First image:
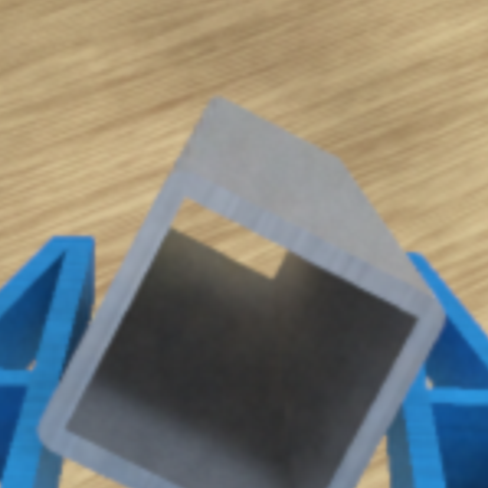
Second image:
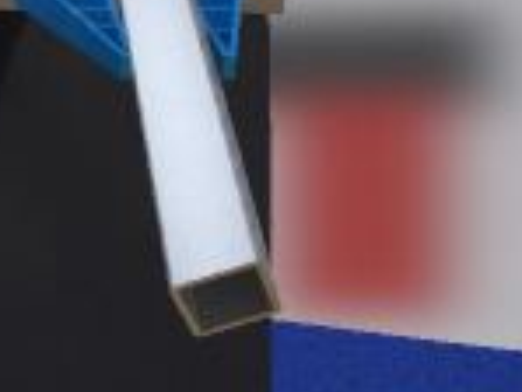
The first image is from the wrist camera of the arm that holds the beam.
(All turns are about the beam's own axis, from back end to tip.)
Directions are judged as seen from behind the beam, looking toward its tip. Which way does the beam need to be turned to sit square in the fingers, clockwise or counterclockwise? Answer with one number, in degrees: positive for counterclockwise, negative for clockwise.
25
